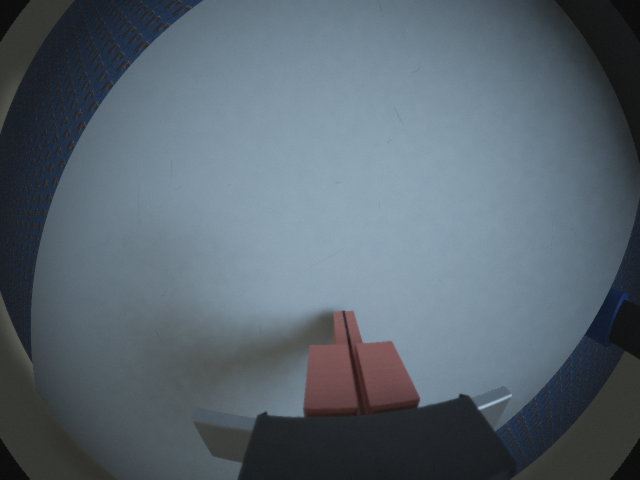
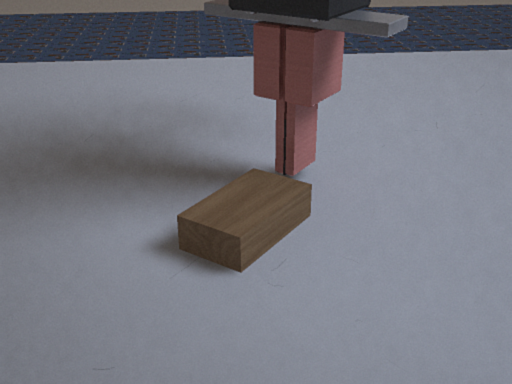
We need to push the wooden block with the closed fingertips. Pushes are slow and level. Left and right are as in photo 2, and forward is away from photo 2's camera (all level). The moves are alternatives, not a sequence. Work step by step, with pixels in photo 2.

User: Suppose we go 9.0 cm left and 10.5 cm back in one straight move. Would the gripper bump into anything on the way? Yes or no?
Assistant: Path of the gripper's tip: [295, 167] to [80, 279]
Height above the table: 0.7 cm to 0.7 cm
After 2.1 cm, a finger hits the wooden block at [258, 169].
Answer: Yes

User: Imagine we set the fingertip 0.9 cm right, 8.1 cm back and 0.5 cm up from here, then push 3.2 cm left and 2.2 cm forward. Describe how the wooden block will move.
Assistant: Center of mass: [247, 215]
Path: [329, 236] to [252, 211]
The line of the push goes through the center of mass.
That leaves almost no lever to turn it.
Answer: It slides along with almost no turn.

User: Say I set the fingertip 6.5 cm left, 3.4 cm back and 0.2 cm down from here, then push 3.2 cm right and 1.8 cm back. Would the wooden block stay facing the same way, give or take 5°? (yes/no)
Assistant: Center of mass: [247, 215]
Path: [168, 200] to [232, 218]
Looking along the push, its line passes 0.1 cm left of the center of mass.
That leaves almost no lever to turn it.
Answer: yes

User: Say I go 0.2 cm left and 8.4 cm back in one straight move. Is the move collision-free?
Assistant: Path of the gripper's tip: [295, 167] to [303, 250]
Height above the table: 0.7 cm to 0.7 cm
After 2.5 cm, a finger hits the wooden block at [285, 177].
Answer: No

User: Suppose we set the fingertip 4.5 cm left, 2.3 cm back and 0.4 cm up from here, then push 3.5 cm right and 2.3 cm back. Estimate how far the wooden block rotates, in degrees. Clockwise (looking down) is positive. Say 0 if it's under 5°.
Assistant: Center of mass: [247, 215]
Path: [209, 178] to [279, 199]
Looking along the push, its line passes 1.7 cm left of the center of mass.
Pushing on the left turns it clockwise.
Answer: 32

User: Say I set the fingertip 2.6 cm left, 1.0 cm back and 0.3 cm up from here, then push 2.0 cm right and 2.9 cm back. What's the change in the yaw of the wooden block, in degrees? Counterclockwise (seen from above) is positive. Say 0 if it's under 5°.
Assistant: Center of mass: [247, 215]
Path: [248, 169] to [288, 193]
Looking along the push, its line passes 2.6 cm left of the center of mass.
Pushing on the left turns it clockwise.
Answer: -38

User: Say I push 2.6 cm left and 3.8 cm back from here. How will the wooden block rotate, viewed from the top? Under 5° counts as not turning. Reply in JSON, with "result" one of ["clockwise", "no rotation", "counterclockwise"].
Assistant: Center of mass: [247, 215]
Path: [295, 167] to [247, 200]
Looking along the push, its line passes 1.1 cm right of the center of mass.
Pushing on the right turns it counterclockwise.
Answer: {"result": "counterclockwise"}

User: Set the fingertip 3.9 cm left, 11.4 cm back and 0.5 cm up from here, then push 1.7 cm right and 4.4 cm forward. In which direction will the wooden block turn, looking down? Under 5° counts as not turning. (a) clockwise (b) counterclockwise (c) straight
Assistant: Center of mass: [247, 215]
Path: [210, 280] to [255, 222]
Looking along the push, its line passes 0.8 cm right of the center of mass.
Pushing on the right turns it counterclockwise.
Answer: b
